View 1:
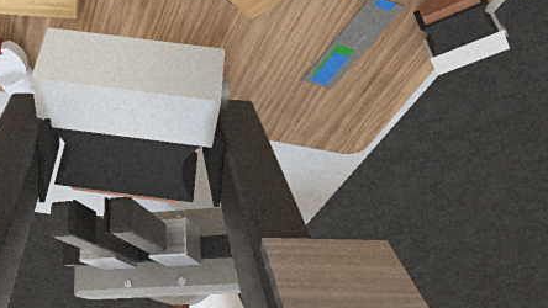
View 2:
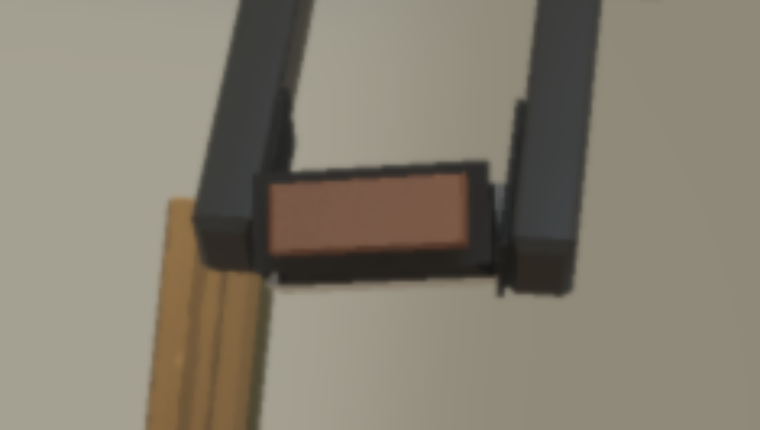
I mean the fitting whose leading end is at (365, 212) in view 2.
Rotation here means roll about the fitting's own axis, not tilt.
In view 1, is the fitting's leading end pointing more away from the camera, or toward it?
away

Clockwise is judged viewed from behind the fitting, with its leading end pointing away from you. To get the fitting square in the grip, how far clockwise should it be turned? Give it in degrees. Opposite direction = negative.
-7

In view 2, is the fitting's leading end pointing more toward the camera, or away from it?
toward

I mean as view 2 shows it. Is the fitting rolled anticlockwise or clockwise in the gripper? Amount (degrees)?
7° anticlockwise

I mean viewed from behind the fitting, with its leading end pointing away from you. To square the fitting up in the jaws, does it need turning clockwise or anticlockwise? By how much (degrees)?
7° anticlockwise
